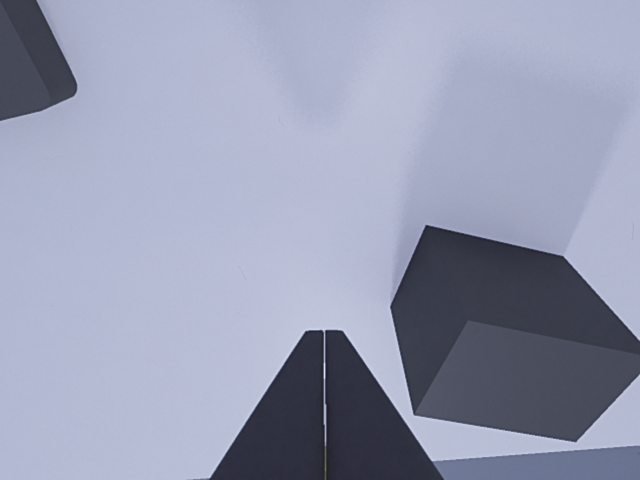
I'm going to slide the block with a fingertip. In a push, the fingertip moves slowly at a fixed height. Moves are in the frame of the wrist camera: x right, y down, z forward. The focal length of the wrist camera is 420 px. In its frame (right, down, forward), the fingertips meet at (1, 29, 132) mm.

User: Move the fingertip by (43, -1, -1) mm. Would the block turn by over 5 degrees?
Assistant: Yes.
